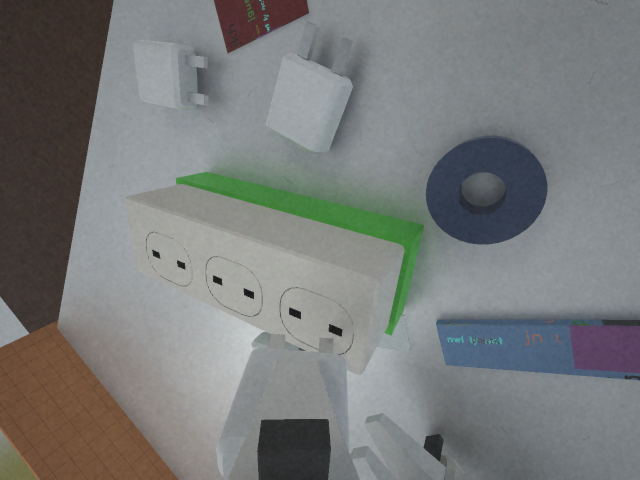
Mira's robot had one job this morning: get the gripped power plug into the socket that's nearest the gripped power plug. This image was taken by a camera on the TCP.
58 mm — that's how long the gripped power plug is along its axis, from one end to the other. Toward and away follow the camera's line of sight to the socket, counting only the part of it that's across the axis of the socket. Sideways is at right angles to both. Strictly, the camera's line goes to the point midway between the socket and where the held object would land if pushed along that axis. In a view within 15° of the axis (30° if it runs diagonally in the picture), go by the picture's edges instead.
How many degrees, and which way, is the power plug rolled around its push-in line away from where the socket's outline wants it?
2.2° counterclockwise.
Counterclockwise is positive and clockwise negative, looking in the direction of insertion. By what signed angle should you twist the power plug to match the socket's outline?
-2.2°
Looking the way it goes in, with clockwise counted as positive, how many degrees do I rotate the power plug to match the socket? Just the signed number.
+2.2
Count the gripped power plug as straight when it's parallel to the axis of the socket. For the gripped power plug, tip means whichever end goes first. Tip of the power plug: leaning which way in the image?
Left
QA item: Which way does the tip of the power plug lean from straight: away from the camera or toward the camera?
The tip leans 14.5° away from the camera.
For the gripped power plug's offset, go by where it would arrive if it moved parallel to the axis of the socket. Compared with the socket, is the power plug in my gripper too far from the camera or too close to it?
It's too far from the camera.
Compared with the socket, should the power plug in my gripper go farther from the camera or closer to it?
It should go closer to the camera.
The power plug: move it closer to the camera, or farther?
Closer
